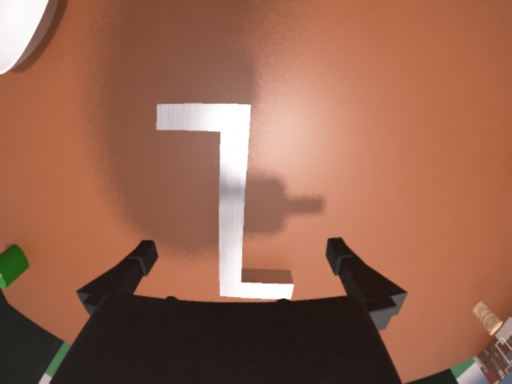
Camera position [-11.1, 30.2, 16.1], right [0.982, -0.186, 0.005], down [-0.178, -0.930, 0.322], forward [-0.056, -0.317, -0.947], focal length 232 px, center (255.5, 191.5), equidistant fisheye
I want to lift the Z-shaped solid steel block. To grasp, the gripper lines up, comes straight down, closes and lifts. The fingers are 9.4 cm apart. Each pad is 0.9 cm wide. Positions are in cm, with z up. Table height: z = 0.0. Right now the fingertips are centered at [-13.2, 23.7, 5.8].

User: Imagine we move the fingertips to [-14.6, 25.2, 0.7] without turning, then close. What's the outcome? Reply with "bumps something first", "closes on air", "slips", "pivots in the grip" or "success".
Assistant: success

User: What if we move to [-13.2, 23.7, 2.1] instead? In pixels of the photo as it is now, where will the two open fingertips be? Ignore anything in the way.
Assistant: [175, 220] and [311, 218]

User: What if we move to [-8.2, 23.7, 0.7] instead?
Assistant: [246, 201] and [368, 197]
